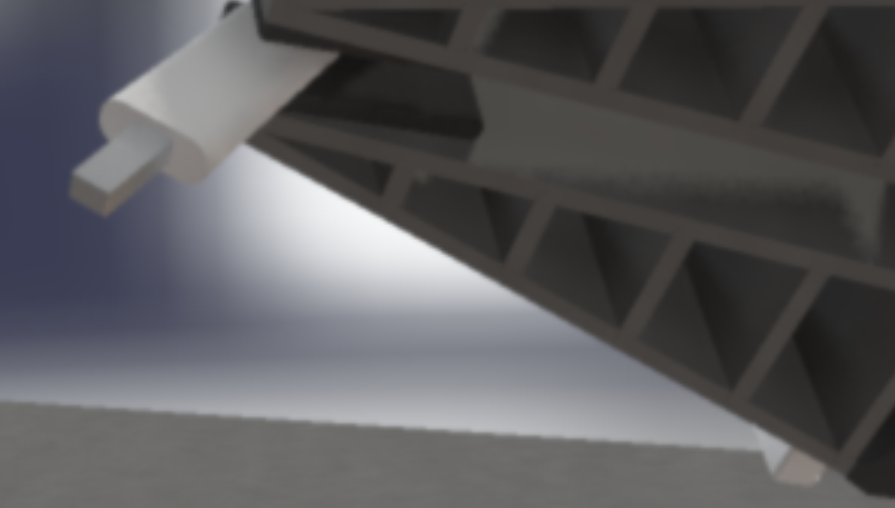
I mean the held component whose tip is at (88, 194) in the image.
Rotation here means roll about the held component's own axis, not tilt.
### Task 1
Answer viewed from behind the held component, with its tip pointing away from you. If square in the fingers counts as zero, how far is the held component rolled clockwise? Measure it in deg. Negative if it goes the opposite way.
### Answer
4
